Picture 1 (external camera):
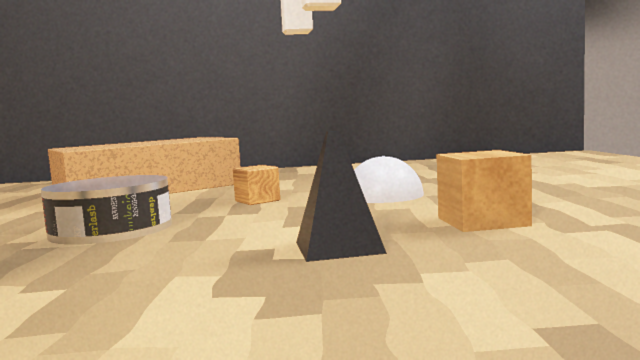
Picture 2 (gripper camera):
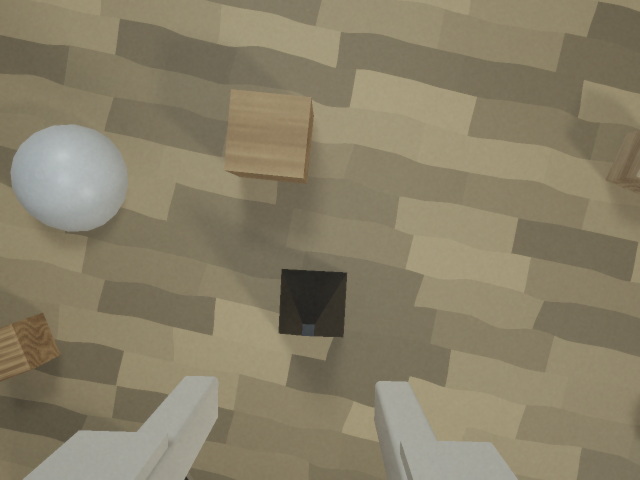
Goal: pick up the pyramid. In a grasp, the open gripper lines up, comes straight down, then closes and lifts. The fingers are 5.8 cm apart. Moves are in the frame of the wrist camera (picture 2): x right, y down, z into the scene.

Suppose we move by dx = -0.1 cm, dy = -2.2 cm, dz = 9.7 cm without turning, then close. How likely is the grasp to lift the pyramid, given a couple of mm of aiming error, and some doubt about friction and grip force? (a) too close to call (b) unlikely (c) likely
c

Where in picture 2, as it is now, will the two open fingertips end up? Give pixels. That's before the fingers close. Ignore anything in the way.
[255, 301] and [351, 304]

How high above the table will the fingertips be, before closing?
2.7 cm

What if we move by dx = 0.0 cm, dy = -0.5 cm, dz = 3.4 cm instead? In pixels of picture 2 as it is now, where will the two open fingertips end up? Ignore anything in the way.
[237, 357] and [364, 360]

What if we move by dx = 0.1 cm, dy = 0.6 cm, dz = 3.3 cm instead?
[238, 382] and [367, 386]
